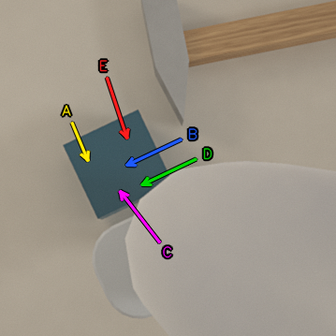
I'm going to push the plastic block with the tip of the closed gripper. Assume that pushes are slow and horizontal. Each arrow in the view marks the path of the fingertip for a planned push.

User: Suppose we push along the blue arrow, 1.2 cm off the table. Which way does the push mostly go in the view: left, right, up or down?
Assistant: left

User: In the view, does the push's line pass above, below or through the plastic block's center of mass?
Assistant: Through it

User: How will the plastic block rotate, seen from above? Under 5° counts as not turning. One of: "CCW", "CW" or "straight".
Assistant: straight
